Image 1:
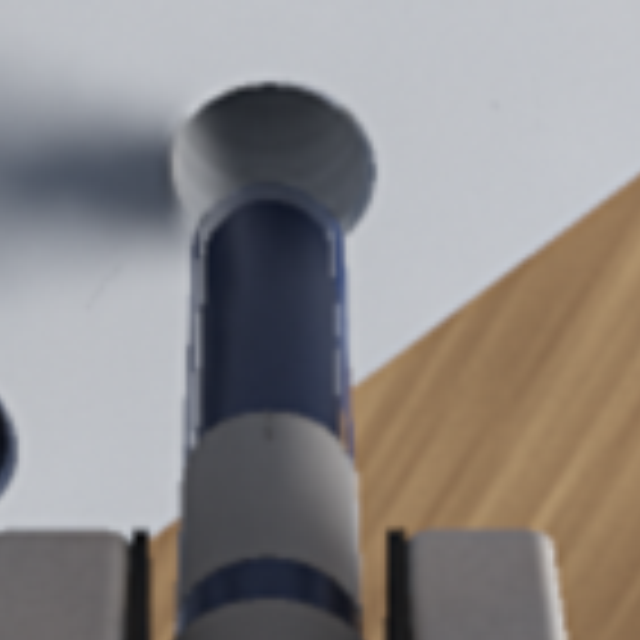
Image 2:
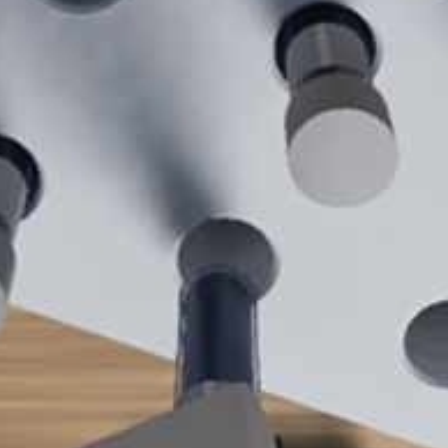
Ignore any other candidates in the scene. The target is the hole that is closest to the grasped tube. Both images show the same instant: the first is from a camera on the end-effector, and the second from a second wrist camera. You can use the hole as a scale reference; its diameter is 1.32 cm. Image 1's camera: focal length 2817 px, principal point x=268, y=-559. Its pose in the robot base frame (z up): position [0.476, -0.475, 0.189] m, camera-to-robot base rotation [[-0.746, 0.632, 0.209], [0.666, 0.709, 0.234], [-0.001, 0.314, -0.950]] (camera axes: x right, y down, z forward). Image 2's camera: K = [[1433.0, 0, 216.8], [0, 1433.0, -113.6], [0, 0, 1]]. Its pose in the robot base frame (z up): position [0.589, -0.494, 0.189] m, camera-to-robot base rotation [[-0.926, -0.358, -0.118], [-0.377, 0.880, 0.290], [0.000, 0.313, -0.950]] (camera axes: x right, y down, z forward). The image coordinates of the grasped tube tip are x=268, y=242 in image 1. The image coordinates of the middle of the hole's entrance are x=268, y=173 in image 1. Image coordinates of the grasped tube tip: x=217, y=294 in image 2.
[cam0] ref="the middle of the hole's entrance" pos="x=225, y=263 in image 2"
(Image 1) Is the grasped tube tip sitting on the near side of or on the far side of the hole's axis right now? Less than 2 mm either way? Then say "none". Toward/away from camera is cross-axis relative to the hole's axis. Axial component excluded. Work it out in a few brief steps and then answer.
Image 1: tip at x=268, y=242, hole at x=268, y=173
Image 2: tip at x=217, y=294, hole at x=225, y=263
Let g be the gap along the axis, d the offset away from image 1's camera, and s the offset to the right in image 1
s ≈ 0.0 mm
In image 1 it looks 4.4 mm out along the axis: 0.54 g + 0.84 d = 4.4
In image 2 it looks -1.1 mm across the axis (right is positive): -0.9 d + 0.43 s = -1.1
Solving: g = 6.2 mm, d = 1.2 mm
So: none
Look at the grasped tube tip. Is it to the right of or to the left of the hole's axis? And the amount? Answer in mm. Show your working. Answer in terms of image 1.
Tip at x=268, y=242, hole at x=268, y=173
Gap along the axis ≈ 6.4 mm
Pushed straight in, it lands at x=268, y=188
Its miss has a component of 0.1 px left
Scale that way ≈ 14.72 px/mm
Offset = 0.1 / 14.72 = 0.0 mm
So: 0.0 mm
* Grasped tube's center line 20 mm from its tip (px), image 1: x=268, y=440
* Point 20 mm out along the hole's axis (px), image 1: x=268, y=356
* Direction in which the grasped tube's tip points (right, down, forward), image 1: [0.00, -0.31, 0.95]
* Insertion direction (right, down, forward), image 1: [0.00, -0.31, 0.95]
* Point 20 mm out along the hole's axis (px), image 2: x=226, y=357
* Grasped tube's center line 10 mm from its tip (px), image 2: x=217, y=342
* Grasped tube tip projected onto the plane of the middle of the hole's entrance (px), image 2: x=217, y=266
